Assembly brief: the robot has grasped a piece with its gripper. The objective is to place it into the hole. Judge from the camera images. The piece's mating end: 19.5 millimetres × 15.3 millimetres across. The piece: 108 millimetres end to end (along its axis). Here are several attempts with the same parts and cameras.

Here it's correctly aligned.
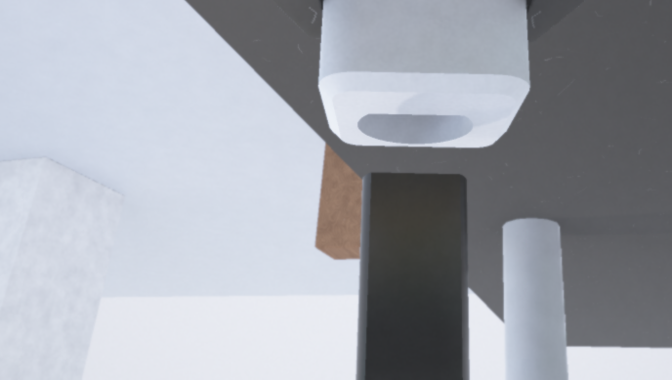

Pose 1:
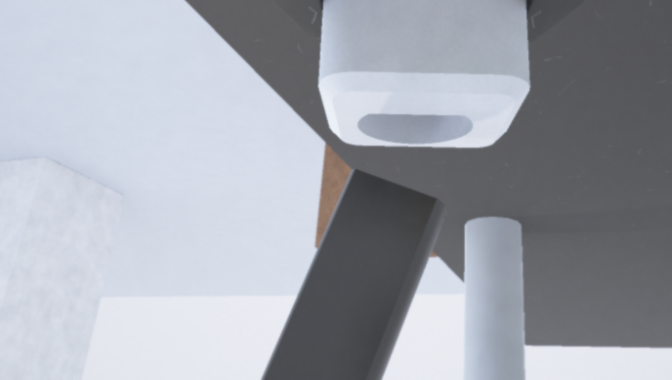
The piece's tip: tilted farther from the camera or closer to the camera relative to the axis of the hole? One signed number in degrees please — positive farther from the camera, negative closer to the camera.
-1

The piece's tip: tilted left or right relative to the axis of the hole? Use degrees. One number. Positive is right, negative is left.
21
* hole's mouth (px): (414, 126)
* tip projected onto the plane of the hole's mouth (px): (400, 127)

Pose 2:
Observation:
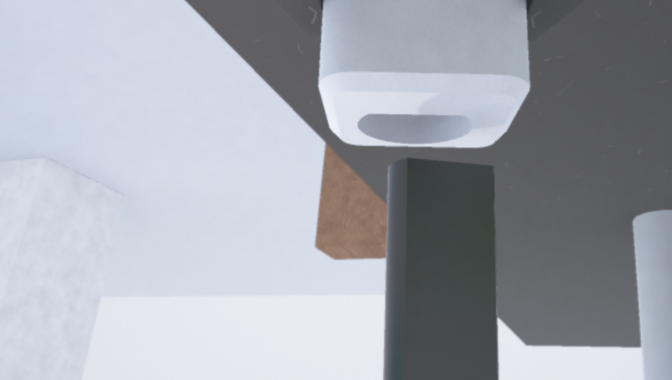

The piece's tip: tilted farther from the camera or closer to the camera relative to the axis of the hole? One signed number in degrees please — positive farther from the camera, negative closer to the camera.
0

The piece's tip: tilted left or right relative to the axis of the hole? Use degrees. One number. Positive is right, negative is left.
0
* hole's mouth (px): (414, 126)
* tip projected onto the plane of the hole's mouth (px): (440, 124)

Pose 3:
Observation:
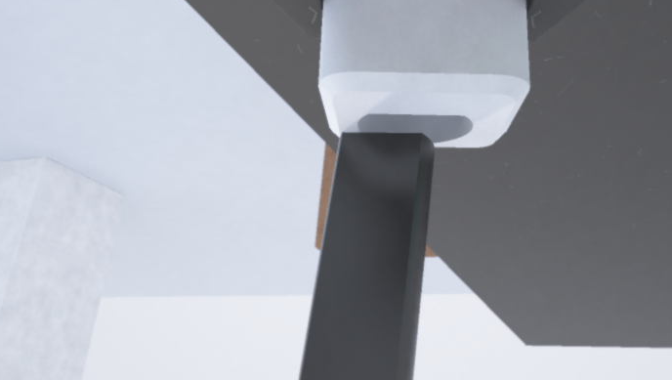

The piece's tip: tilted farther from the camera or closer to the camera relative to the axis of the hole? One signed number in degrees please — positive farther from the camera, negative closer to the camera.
10

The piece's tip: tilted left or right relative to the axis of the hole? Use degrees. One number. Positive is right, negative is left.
5
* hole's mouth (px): (414, 126)
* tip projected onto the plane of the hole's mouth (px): (387, 138)

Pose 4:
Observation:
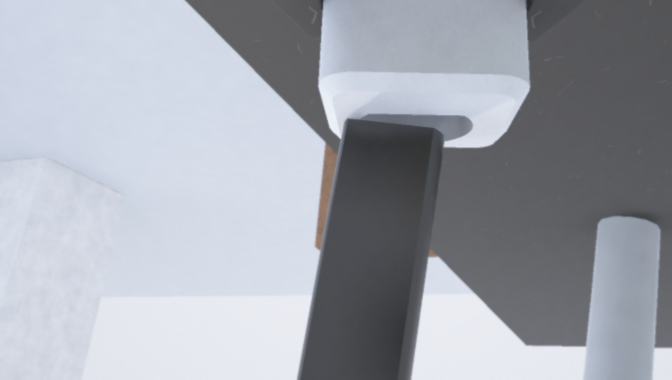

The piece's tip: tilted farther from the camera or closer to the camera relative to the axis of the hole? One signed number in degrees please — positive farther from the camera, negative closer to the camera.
-2

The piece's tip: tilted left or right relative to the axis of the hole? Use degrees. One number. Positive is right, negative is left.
8
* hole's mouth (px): (414, 126)
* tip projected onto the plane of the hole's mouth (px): (394, 124)

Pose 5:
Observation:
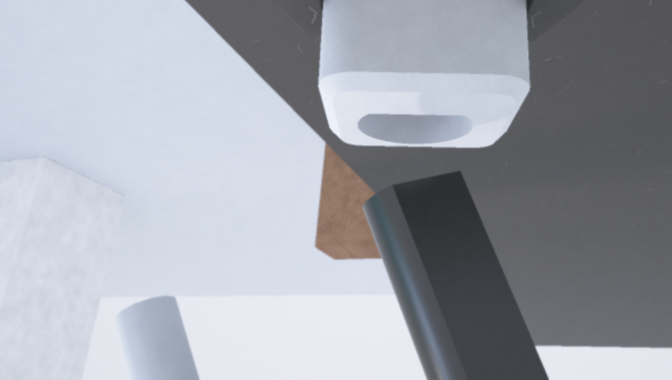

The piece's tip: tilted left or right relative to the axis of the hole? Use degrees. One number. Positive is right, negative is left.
-22
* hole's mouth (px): (414, 126)
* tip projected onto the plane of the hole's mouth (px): (412, 126)

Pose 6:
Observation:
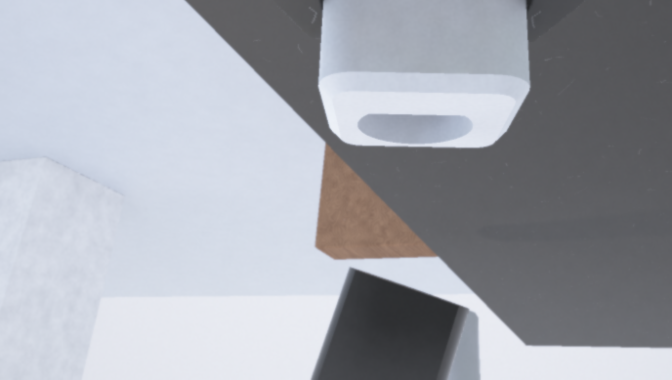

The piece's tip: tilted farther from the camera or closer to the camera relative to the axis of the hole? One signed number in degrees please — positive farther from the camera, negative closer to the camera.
-5

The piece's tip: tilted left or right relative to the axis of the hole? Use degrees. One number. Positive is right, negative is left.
18
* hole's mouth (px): (414, 126)
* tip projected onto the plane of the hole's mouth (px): (411, 97)

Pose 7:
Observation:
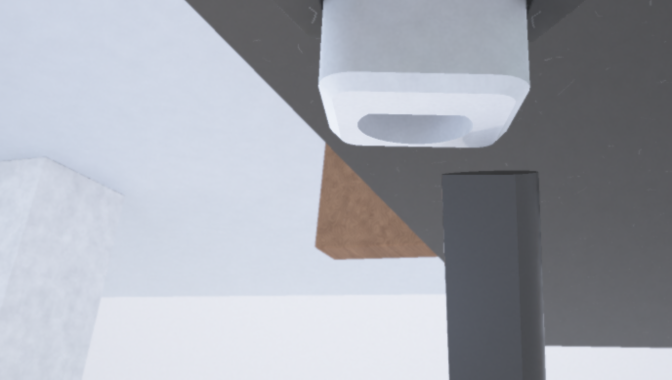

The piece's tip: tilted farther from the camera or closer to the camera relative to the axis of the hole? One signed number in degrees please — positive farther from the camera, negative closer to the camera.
-17

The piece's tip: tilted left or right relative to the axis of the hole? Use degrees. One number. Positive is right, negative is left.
-2
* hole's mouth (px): (414, 126)
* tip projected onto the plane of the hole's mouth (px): (488, 142)
